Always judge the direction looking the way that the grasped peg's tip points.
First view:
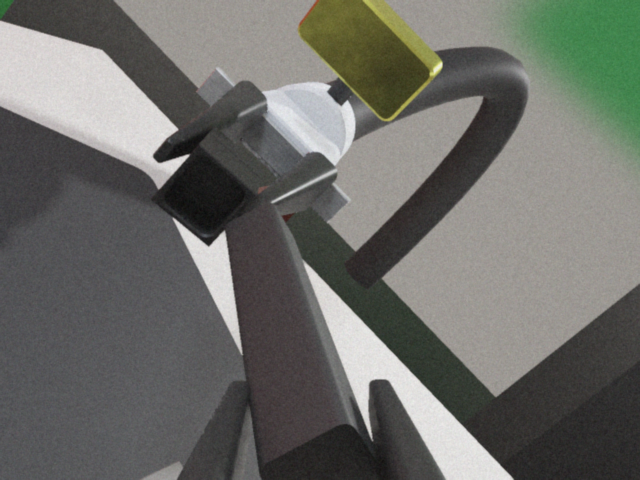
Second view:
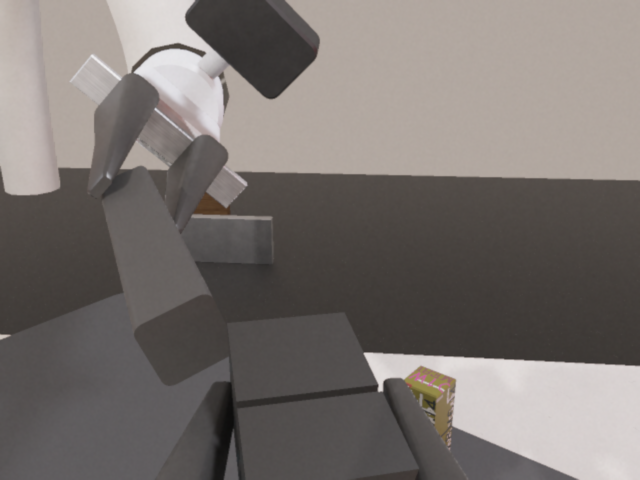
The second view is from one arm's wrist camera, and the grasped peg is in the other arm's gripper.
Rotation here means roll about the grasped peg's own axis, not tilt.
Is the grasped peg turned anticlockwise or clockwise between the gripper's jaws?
anticlockwise
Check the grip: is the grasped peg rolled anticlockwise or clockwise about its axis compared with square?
anticlockwise
